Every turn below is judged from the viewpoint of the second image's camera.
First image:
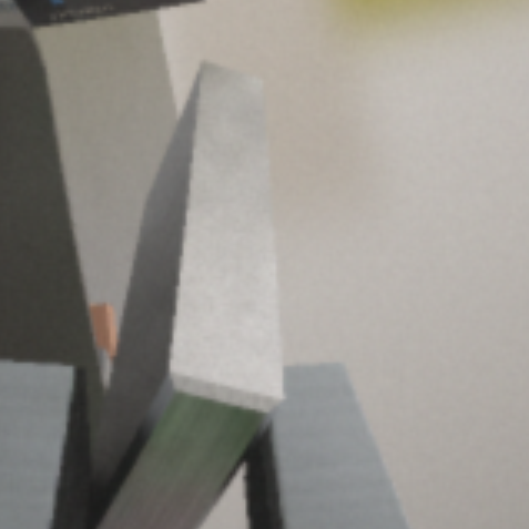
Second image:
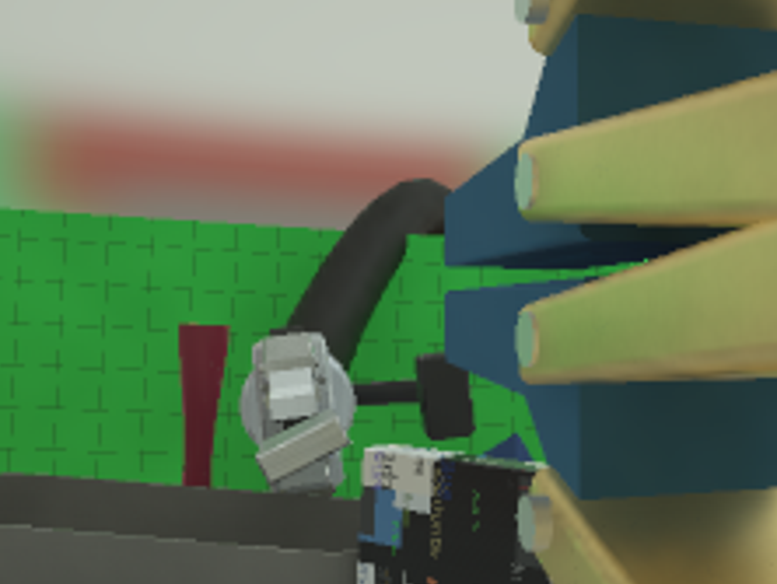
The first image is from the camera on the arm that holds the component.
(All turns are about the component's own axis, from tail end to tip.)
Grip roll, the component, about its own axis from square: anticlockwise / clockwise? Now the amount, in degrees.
18.8° anticlockwise
